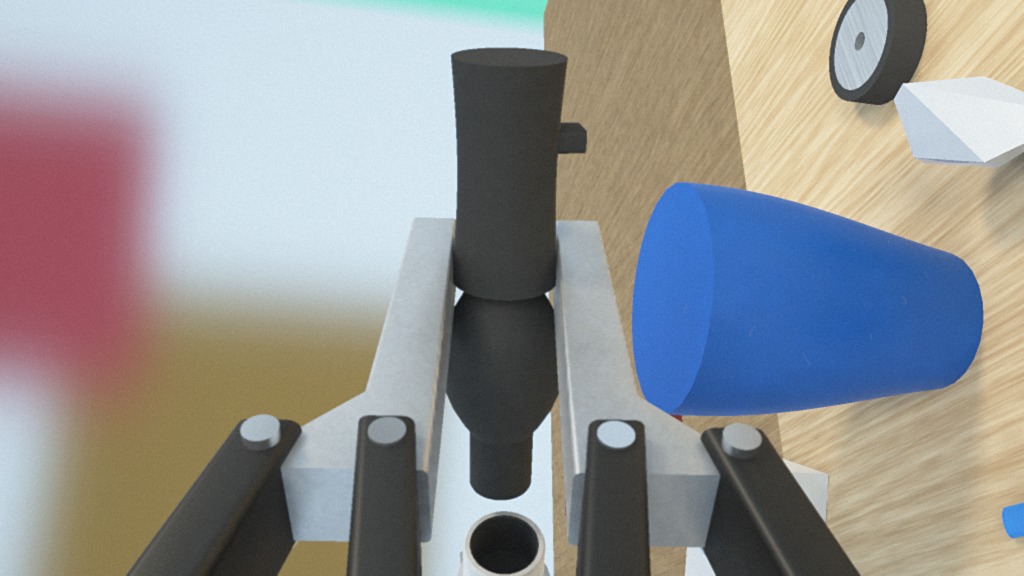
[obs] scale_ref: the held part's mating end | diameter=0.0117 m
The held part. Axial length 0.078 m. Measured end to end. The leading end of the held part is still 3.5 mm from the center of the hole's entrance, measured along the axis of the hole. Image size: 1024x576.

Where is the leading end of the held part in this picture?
(500, 482)

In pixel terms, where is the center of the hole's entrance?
(504, 543)

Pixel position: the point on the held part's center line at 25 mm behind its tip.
(502, 365)

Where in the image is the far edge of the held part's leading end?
(500, 464)

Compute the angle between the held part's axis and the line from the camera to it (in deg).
54

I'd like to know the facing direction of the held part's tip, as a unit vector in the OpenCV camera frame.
[-0.02, 0.91, 0.40]

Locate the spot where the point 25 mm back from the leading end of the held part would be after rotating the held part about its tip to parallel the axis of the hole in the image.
(502, 388)

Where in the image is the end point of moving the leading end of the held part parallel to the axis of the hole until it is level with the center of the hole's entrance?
(500, 494)

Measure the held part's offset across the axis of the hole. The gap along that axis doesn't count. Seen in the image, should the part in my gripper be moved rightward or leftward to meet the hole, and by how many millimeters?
Rightward, 1.0 mm

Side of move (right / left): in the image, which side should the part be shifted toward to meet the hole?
Right

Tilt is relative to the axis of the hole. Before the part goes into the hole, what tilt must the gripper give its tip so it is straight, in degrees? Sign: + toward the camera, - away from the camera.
-15°

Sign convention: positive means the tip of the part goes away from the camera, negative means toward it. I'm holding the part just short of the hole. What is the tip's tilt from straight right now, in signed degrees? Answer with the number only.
-15

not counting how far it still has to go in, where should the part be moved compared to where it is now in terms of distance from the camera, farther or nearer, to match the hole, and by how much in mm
nearer, 11.1 mm

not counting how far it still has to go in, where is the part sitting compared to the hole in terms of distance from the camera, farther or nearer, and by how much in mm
farther, 11.1 mm
